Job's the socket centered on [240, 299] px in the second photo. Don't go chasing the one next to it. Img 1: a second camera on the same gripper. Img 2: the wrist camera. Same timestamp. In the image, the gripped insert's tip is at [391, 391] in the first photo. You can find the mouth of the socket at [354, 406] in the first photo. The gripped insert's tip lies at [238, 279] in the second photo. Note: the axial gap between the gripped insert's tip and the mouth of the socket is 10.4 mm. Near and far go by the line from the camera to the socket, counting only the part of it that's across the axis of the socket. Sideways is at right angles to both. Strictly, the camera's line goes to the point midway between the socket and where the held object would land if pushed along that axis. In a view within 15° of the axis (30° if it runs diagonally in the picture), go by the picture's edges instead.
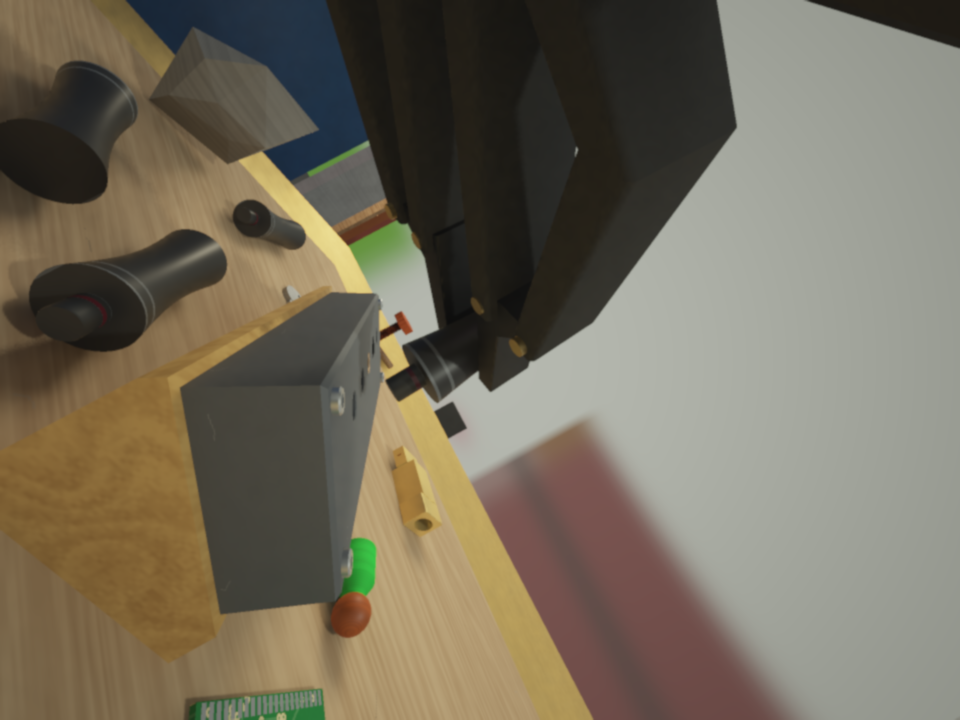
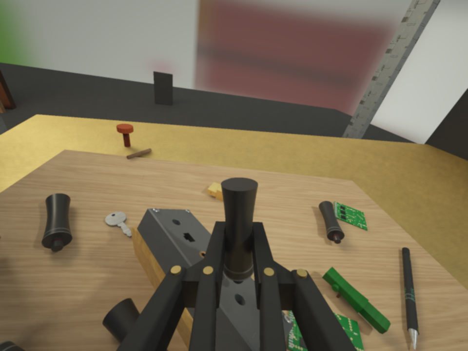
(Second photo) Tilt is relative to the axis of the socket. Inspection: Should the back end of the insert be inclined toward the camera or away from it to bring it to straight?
The back end should be inclined 23° away from the camera.
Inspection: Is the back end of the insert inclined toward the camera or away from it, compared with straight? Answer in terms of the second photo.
The back end is inclined 23° toward the camera.
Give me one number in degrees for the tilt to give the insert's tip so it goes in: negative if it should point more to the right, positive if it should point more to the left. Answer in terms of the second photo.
+22°
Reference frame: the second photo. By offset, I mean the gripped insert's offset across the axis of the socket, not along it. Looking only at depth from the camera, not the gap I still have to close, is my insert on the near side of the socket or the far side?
It's on the far side.
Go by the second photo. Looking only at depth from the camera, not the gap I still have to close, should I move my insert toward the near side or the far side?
Toward the near side.
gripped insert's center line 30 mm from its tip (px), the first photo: [467, 345]
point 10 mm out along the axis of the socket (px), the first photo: [389, 405]
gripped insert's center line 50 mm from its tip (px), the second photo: [239, 220]
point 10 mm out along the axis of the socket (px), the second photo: [247, 288]
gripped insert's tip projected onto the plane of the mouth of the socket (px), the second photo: [231, 289]
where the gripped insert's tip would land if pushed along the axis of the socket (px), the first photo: [358, 391]
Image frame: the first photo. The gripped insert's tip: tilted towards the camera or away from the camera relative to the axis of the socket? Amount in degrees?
towards, 7°
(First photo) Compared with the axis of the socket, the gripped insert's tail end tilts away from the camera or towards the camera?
away
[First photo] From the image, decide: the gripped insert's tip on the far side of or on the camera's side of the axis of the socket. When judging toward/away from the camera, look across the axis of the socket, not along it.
far side
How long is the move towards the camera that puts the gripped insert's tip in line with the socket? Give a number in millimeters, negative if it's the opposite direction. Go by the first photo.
+7.7
